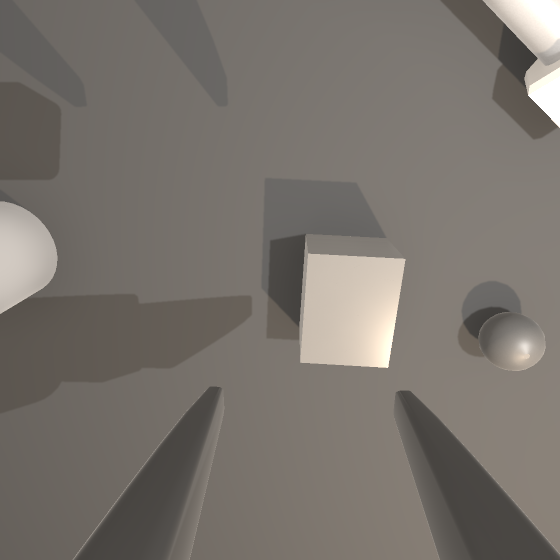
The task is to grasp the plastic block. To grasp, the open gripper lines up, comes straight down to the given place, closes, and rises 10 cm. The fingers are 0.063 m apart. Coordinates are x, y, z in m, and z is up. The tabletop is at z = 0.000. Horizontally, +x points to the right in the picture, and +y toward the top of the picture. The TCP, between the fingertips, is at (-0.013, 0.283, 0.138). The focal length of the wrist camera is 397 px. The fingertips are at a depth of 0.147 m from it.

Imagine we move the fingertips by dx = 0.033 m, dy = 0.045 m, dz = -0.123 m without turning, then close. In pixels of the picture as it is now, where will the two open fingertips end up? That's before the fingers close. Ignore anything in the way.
(306, 217) and (408, 218)

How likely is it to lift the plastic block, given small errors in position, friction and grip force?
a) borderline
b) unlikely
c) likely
b

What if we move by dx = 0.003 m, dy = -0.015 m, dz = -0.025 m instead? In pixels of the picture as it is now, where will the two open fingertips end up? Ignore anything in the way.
(241, 392) and (384, 395)

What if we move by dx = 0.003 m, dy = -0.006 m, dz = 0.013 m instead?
(226, 437) and (409, 441)

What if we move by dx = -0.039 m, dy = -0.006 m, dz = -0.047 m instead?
(161, 348) and (289, 350)

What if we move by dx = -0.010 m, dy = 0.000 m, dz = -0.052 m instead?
(220, 333) and (347, 335)
